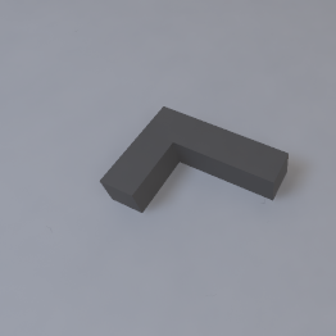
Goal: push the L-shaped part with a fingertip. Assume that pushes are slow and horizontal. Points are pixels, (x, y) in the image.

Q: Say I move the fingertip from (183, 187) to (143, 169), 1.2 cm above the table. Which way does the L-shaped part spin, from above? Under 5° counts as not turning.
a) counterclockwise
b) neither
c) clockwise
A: c
